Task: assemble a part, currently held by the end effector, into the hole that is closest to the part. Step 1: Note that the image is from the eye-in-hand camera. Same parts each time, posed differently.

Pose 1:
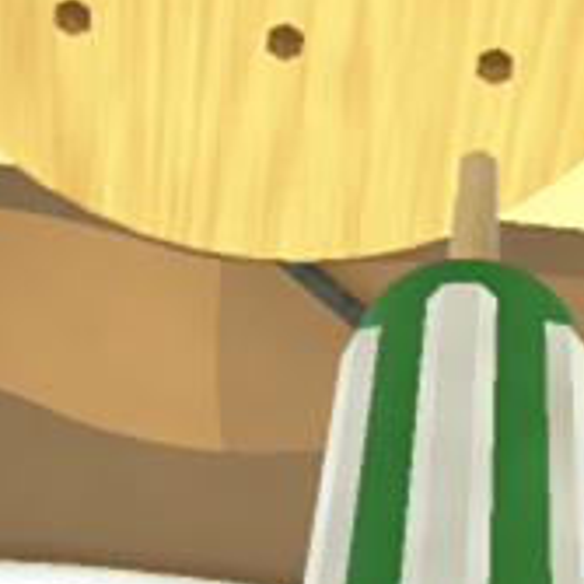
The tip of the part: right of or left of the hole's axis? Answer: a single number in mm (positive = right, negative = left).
-2.2

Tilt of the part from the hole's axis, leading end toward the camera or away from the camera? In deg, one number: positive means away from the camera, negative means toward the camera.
-2.2

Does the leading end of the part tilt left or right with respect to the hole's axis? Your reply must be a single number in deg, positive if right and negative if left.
+1.2

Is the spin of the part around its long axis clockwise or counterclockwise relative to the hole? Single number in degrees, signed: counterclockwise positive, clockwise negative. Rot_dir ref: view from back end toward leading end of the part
+1.7
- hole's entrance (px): (495, 66)
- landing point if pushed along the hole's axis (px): (478, 80)
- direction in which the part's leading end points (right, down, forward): [0.04, -0.46, 0.89]

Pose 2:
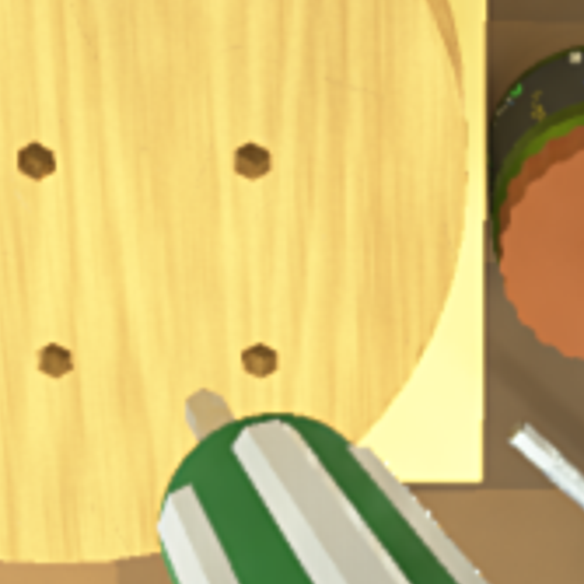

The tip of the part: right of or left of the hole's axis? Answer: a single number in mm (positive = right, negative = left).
-5.7

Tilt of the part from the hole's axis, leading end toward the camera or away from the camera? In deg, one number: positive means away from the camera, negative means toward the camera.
+15.6

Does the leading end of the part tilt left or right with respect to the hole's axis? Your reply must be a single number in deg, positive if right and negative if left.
-12.8

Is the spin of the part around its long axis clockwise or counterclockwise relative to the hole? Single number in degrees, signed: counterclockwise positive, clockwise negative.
0.0
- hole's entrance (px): (260, 360)
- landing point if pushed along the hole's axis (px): (225, 321)
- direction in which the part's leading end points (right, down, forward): [-0.28, -0.17, 0.95]

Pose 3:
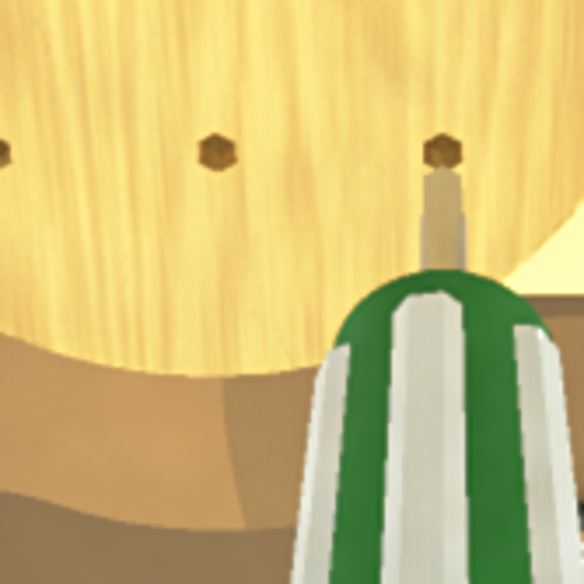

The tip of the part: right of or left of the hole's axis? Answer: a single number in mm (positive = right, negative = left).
0.0

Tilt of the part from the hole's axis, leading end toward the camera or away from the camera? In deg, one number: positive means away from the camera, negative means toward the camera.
+0.1

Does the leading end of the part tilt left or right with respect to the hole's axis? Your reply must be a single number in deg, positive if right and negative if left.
-0.1

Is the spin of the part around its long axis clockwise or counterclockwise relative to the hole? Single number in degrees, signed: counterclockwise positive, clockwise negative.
0.0
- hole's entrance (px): (442, 152)
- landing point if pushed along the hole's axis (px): (443, 153)
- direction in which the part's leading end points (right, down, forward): [0.00, -0.44, 0.90]
